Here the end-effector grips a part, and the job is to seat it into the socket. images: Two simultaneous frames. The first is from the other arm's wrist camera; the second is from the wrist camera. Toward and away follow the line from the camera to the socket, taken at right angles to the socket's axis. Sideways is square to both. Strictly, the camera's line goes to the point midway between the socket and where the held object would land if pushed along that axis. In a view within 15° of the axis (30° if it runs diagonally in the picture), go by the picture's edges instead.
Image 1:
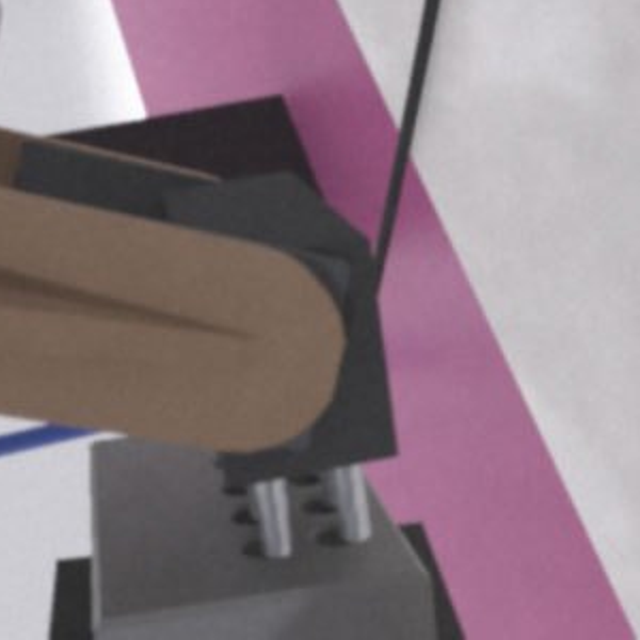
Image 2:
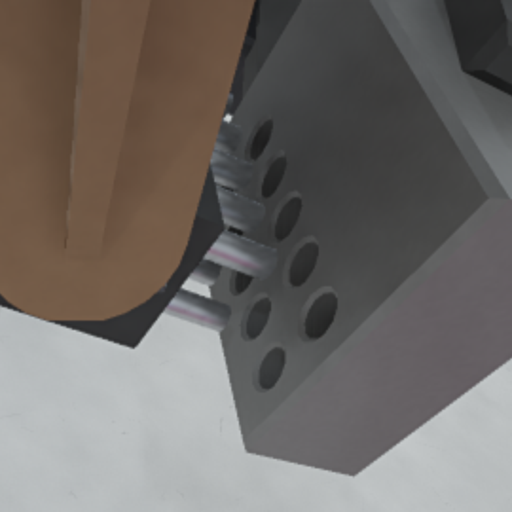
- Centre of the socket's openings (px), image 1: [274, 480]
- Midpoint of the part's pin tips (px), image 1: [288, 476]
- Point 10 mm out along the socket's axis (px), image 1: [266, 401]
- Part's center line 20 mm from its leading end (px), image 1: [264, 309]
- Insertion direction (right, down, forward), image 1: [0.10, 0.99, 0.11]
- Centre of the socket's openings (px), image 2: [263, 245]
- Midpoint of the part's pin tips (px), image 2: [224, 206]
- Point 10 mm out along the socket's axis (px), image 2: [189, 222]
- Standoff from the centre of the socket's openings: 3.4 mm
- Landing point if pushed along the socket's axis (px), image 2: [248, 214]
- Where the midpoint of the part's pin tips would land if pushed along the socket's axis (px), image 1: [291, 504]

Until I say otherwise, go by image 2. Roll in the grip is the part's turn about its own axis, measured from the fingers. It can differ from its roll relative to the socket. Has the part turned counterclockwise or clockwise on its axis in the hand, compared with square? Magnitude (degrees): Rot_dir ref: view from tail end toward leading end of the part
0°

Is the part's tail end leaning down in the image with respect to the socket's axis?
No

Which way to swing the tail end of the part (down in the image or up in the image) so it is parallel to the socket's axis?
Down

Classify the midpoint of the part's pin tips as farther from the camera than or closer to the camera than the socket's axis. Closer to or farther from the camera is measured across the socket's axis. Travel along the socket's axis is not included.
Farther

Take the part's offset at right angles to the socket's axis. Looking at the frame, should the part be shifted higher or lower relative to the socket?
Lower

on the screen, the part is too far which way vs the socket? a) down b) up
b

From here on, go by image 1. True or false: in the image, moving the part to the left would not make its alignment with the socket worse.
True

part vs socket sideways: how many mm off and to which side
1.7 mm, right
